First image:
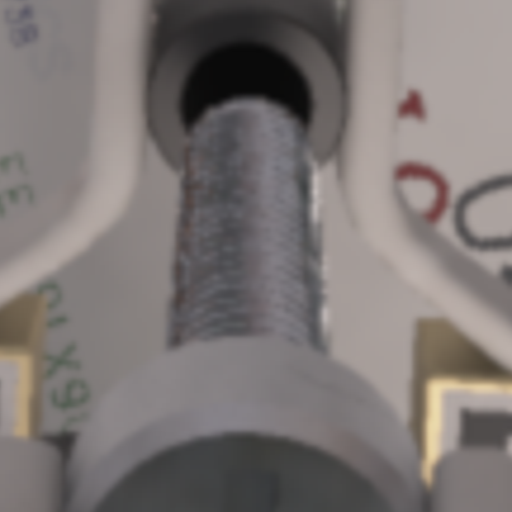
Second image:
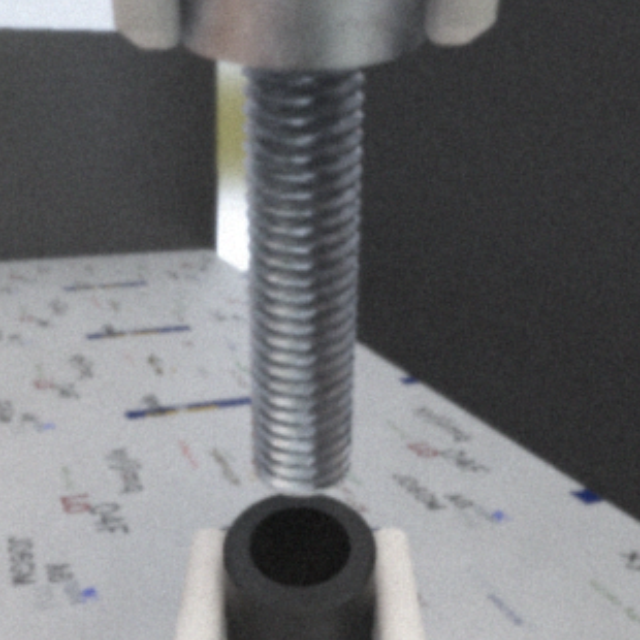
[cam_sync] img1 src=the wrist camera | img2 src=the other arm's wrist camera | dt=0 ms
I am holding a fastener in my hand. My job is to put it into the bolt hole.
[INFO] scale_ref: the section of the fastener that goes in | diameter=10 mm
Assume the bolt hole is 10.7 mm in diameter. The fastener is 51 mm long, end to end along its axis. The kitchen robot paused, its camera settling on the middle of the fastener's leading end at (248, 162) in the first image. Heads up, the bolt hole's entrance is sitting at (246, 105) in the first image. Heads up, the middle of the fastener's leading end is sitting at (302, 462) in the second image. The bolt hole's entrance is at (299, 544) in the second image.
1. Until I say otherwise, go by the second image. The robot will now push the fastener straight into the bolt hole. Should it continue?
Yes. It's lined up and straight, so guide it straight in.
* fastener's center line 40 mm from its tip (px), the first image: (245, 469)
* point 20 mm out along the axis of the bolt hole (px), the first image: (244, 217)
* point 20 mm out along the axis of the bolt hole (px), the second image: (299, 388)
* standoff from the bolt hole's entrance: 11 mm
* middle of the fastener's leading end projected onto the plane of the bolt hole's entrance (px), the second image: (301, 544)
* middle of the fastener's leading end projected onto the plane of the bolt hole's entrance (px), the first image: (249, 104)

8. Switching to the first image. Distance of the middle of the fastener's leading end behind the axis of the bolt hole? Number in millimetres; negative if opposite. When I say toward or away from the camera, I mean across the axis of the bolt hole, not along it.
0
